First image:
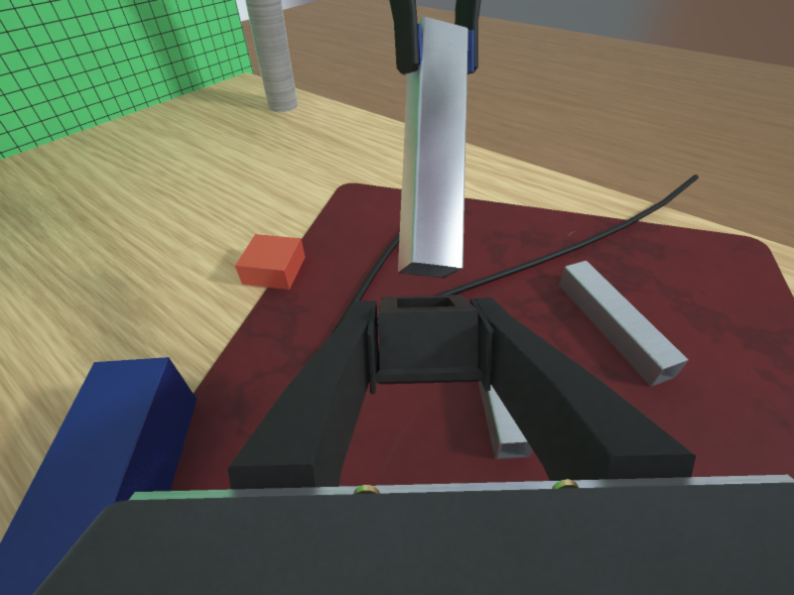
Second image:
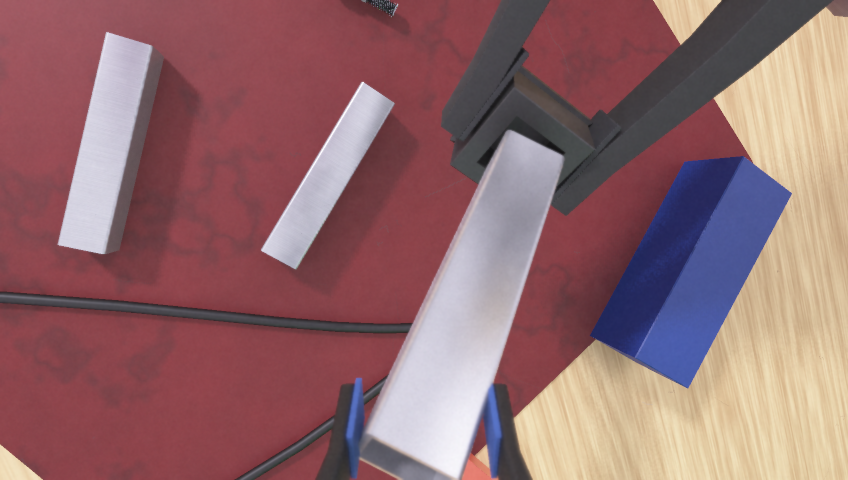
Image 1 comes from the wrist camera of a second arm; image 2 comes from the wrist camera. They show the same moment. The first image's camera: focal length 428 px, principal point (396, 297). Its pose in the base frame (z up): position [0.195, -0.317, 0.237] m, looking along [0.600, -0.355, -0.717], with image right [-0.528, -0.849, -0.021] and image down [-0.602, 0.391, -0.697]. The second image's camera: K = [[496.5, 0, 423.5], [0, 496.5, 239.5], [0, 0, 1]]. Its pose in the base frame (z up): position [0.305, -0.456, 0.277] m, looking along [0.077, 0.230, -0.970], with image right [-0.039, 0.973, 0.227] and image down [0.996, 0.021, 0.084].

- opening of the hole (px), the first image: (424, 302)
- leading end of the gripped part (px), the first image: (429, 270)
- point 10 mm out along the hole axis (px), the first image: (424, 276)
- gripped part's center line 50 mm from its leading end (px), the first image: (433, 148)
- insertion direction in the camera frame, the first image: [0.02, 0.99, 0.16]
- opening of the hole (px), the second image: (520, 157)
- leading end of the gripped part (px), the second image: (523, 165)
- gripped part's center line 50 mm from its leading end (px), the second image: (476, 282)
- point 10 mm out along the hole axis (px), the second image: (520, 171)
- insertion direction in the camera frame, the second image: [0.14, -0.57, 0.81]
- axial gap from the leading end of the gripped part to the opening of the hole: 12.7 mm
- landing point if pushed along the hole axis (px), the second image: (522, 148)
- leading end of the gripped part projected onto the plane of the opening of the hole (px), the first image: (429, 303)

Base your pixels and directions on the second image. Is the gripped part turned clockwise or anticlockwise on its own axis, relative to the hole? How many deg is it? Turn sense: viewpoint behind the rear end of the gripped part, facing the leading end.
anticlockwise, 15 degrees

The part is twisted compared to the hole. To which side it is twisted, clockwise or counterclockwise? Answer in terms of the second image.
Counterclockwise

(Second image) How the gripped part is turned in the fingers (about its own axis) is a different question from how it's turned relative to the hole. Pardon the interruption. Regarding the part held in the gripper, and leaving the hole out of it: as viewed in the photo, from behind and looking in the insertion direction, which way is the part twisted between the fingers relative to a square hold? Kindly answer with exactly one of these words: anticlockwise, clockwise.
clockwise

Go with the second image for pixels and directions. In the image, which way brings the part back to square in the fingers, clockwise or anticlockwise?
anticlockwise

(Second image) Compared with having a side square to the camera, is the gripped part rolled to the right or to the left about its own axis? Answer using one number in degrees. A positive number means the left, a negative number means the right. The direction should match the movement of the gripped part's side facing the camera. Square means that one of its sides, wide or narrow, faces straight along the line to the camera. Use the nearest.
-8

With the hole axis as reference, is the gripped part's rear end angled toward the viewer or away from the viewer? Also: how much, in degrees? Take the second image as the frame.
away, 11 degrees

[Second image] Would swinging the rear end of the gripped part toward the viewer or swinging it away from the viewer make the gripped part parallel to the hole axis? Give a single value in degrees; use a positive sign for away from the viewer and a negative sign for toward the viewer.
-11

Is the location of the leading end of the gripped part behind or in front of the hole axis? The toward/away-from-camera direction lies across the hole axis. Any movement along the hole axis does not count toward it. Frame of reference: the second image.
in front

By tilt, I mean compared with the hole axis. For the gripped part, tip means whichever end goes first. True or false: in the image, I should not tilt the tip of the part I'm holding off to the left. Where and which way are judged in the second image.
False

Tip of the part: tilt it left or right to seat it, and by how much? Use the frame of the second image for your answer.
Left by 15°

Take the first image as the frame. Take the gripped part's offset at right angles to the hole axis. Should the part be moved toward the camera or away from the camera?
away from the camera

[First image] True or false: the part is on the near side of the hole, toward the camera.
True
